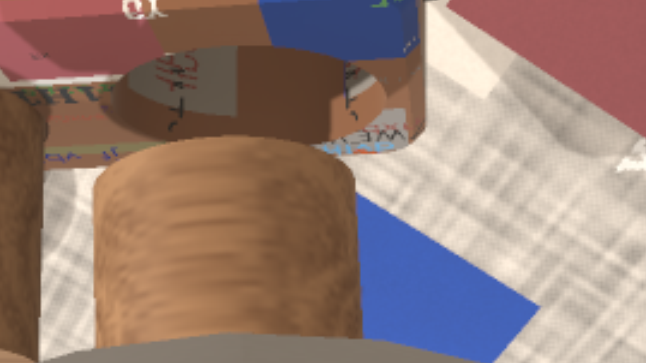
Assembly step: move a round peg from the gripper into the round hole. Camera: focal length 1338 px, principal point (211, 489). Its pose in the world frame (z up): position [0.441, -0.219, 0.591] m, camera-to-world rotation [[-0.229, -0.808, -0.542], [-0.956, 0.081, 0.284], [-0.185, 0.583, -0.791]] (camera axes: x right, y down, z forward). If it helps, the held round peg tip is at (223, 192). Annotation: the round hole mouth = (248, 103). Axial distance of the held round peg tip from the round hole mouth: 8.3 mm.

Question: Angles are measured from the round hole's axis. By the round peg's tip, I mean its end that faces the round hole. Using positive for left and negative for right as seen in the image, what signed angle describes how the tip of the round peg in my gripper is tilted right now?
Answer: 2.6°
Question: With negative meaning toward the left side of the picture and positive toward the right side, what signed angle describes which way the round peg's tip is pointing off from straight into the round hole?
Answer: -2.6°
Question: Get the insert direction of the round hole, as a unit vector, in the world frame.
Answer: [0.75, -0.07, -0.66]
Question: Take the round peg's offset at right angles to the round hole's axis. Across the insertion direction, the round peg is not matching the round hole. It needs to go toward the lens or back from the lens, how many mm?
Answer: Toward the lens, 2.2 mm.
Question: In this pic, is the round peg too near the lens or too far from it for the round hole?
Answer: Too far
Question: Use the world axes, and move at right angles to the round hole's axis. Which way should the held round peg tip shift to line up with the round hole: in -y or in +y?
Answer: -y
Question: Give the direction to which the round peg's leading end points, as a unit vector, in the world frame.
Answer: [0.71, 0.00, -0.70]
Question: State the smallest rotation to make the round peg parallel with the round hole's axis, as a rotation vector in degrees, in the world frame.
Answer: [-3, -3, -3]
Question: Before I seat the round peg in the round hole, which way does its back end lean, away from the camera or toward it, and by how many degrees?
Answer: Toward the camera, by 4.1 degrees.
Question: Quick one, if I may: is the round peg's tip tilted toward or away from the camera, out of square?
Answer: Away
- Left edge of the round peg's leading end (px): (93, 196)
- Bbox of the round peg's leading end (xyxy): [93, 136, 355, 238]
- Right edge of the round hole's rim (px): (385, 104)
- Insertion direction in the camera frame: [0.01, -1.00, 0.10]
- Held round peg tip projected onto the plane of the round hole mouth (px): (224, 111)
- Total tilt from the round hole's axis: 4.8 degrees
